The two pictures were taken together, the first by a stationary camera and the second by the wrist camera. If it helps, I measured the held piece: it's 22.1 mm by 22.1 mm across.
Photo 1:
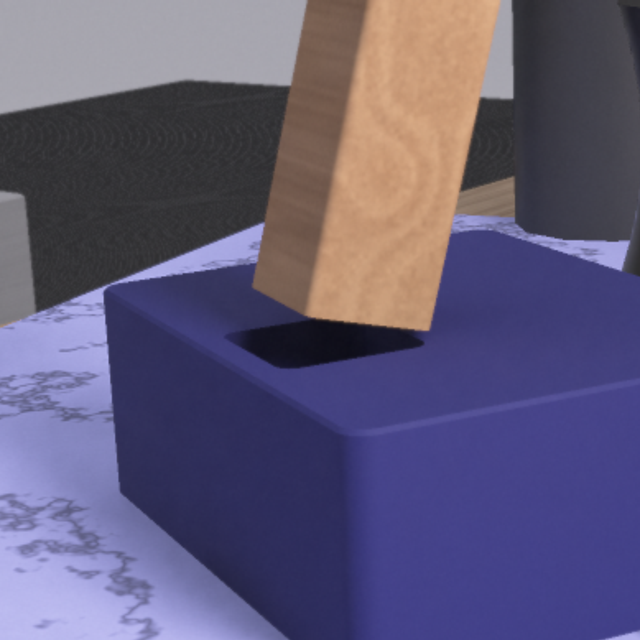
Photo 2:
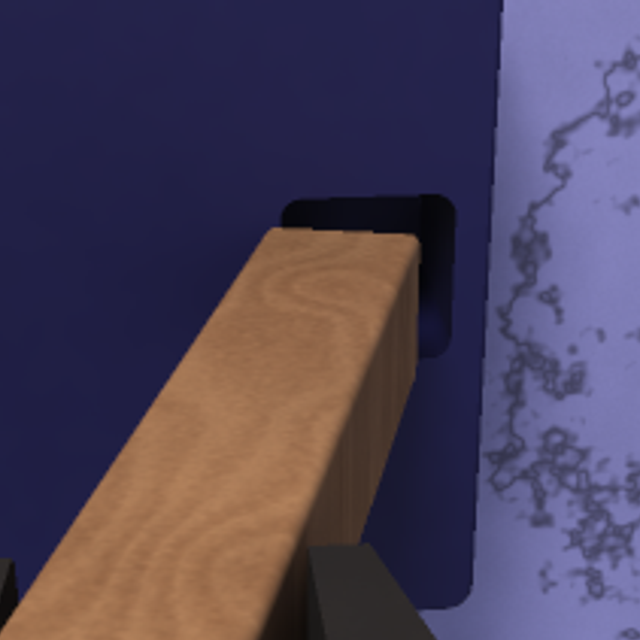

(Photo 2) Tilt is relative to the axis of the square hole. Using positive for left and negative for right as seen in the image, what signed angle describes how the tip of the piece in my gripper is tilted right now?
-14°

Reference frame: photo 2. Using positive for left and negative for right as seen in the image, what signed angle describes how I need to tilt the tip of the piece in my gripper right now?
14°

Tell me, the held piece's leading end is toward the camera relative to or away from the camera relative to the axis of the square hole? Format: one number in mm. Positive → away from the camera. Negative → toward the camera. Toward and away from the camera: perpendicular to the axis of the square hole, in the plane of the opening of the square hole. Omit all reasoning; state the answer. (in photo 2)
+1.0

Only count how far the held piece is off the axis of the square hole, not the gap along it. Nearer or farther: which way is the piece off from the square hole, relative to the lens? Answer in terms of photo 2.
Farther

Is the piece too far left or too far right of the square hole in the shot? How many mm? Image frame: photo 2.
Left, 4.5 mm

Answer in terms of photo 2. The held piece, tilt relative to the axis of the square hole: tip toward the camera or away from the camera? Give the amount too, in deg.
5 deg away

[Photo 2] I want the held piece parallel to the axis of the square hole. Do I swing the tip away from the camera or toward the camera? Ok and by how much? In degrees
5 deg toward

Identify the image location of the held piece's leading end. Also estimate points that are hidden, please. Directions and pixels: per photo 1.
(339, 308)

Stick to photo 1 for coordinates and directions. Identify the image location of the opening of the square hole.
(322, 339)

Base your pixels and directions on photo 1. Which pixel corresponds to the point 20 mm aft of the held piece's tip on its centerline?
(364, 183)

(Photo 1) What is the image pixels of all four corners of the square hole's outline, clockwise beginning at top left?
(217, 334), (358, 311), (432, 345), (282, 371)

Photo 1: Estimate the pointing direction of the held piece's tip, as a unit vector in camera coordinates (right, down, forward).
[-0.19, 0.96, 0.23]

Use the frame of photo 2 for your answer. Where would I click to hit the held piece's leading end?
(341, 305)

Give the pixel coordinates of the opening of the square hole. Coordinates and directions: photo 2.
(367, 280)

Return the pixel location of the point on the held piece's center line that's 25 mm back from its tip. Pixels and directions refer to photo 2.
(309, 372)

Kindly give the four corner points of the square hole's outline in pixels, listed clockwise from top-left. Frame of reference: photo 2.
(279, 199), (457, 193), (450, 357), (282, 363)

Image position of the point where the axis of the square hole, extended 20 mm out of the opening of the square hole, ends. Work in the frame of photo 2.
(382, 334)

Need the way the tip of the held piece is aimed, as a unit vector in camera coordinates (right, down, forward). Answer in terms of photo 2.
[0.21, -0.49, 0.85]

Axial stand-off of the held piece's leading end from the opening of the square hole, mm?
4.0 mm

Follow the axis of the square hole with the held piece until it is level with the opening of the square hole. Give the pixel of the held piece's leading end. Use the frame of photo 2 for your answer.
(339, 295)

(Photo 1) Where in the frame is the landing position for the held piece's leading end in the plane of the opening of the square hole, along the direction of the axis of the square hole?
(340, 332)
